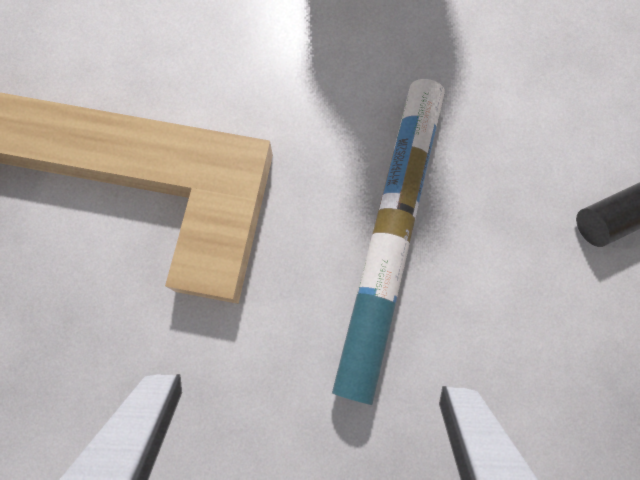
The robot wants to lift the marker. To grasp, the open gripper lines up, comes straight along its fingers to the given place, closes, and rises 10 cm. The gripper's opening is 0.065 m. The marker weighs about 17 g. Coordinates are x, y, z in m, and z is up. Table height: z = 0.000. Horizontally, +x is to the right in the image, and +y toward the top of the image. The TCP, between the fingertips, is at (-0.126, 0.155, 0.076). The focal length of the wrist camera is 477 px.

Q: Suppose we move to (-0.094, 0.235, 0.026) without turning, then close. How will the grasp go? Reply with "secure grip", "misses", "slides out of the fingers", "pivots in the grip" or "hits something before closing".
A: misses
